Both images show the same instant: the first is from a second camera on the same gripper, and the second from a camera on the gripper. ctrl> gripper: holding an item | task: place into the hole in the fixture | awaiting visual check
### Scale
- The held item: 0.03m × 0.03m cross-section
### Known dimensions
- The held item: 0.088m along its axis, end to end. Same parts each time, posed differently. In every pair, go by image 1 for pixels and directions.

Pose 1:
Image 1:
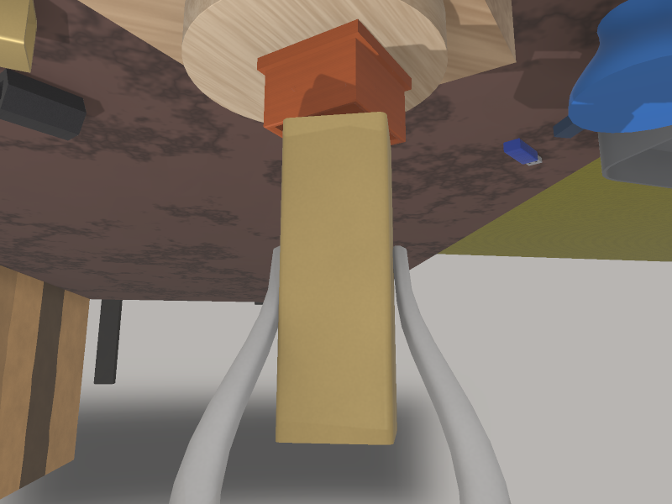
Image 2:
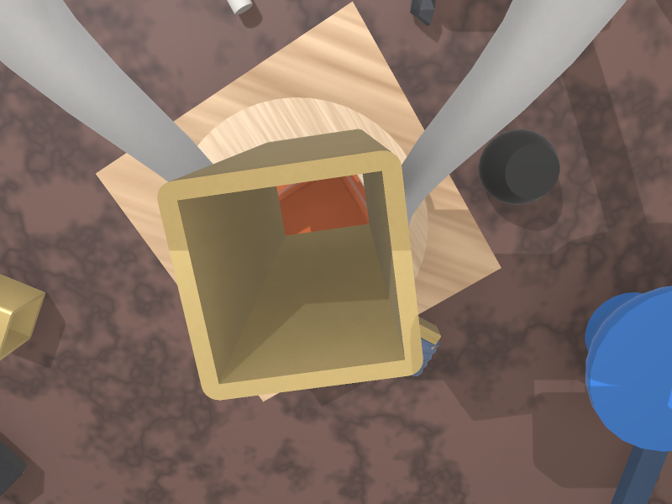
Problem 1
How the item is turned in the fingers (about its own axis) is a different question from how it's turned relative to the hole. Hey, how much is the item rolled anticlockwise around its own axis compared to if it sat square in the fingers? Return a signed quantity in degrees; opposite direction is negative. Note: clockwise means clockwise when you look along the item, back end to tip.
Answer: 8
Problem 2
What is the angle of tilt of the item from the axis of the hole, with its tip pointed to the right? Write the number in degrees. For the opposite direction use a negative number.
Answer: 0
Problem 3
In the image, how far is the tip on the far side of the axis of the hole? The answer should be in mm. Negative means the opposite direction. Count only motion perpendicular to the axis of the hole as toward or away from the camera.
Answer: -17.3
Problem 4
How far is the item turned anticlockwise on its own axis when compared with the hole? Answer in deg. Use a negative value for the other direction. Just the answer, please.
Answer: -23
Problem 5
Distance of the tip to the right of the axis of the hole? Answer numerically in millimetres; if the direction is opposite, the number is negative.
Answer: 1.2
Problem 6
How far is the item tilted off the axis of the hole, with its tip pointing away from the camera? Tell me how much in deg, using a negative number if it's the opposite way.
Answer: 0
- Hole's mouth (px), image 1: (336, 135)
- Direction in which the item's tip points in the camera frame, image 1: [0.00, -0.98, 0.20]

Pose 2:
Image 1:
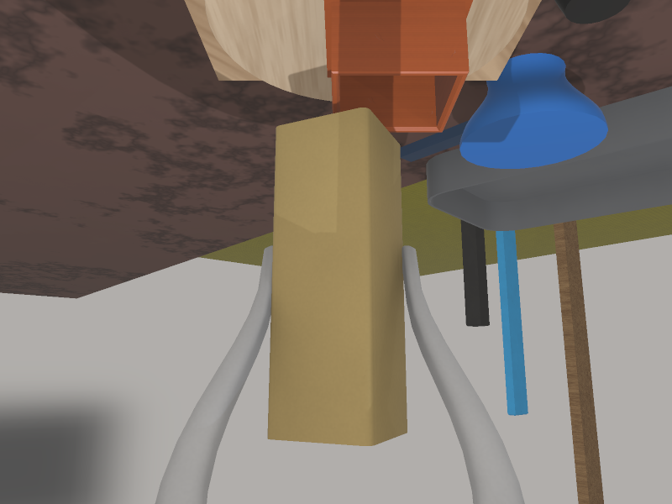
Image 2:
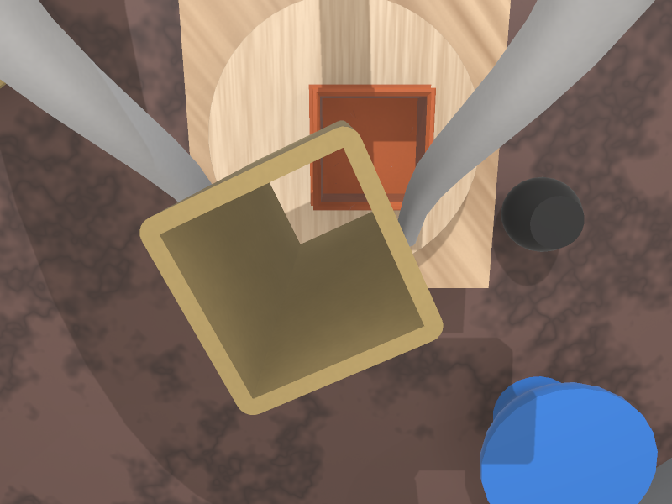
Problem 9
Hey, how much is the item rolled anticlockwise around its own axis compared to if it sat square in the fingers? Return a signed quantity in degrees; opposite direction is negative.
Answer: 25
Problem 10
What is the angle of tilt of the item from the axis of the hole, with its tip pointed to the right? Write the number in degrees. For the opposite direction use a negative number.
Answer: 0
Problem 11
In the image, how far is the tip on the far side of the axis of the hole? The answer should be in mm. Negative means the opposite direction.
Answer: 9.5
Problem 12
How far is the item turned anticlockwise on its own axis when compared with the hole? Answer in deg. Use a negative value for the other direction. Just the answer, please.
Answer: 25
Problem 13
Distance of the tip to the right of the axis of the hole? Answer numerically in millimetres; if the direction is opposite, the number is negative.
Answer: -16.0
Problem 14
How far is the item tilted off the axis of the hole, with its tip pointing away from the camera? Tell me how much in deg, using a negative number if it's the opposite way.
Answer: 0
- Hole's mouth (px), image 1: (393, 106)
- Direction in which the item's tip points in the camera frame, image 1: [0.00, -0.98, 0.21]

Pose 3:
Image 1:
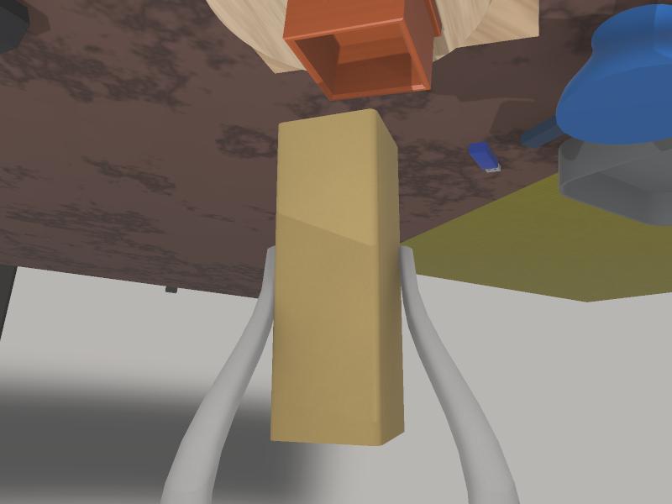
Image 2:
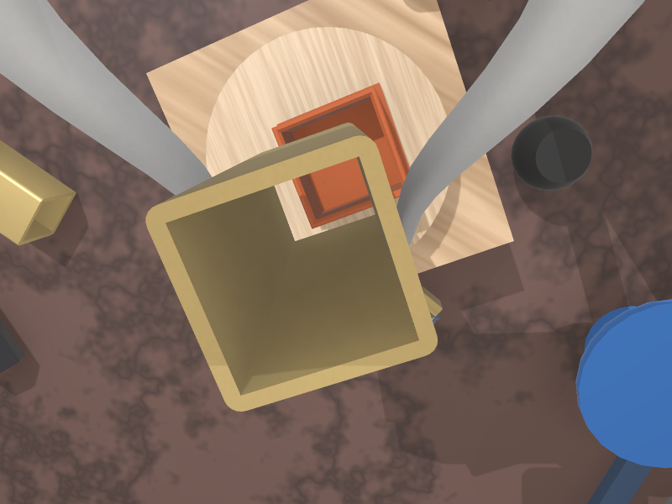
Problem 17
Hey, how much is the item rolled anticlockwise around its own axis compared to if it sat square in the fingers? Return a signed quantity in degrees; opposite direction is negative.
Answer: 19
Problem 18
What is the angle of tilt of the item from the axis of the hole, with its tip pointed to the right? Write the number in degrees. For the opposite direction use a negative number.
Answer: -5
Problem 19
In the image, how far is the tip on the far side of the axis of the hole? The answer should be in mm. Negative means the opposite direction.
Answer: 6.6
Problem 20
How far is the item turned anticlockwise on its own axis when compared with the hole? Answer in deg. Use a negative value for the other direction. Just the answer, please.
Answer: -2
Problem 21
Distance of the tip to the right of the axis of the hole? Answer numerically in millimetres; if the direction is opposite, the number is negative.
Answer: -4.1
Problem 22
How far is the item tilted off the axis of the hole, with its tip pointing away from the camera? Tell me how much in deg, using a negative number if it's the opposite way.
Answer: -1
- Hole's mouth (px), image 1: (361, 66)
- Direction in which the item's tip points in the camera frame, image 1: [0.00, -0.98, 0.20]
